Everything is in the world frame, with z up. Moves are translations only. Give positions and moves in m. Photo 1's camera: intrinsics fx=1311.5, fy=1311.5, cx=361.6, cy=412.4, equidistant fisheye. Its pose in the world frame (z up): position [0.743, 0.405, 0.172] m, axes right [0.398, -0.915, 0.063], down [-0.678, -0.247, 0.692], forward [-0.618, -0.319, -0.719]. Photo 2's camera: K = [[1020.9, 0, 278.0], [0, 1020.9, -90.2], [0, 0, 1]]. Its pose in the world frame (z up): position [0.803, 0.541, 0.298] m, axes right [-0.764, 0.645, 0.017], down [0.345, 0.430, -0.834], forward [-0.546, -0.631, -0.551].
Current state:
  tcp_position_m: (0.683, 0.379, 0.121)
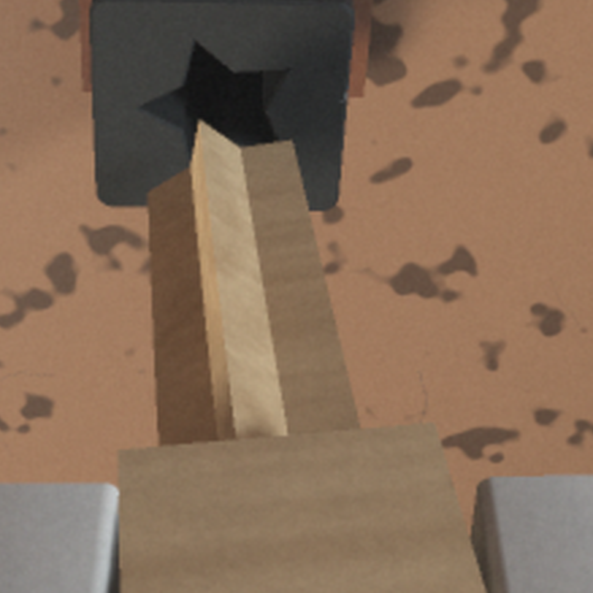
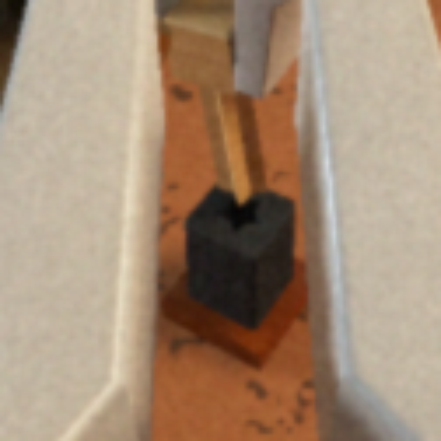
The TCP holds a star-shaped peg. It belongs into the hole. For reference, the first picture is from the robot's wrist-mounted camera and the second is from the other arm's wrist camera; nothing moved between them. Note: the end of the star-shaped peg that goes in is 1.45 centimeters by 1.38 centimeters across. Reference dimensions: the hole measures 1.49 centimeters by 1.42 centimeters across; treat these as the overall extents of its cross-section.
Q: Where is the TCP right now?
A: (0.683, 0.379, 0.121)
